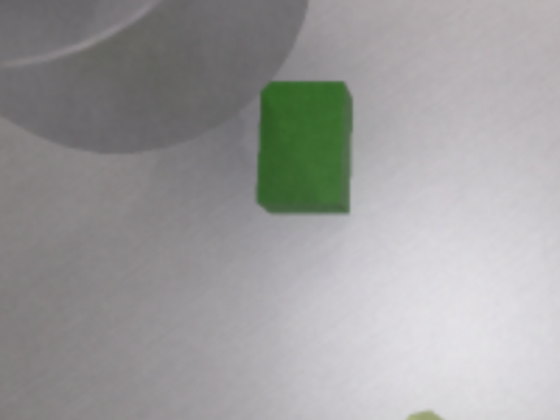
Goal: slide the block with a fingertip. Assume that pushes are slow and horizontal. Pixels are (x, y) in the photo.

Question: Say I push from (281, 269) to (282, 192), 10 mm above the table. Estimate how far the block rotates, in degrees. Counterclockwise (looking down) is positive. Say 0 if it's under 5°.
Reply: -8
